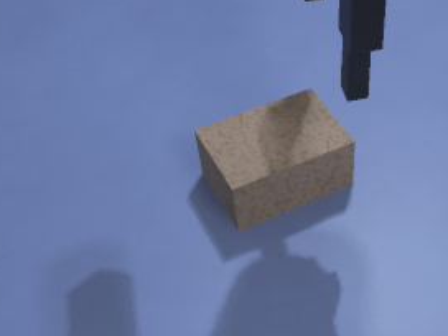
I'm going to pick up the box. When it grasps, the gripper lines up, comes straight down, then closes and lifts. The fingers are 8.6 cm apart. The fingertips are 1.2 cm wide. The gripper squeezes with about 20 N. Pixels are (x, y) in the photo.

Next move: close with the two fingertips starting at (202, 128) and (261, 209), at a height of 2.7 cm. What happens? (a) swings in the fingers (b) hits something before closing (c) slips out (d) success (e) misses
d
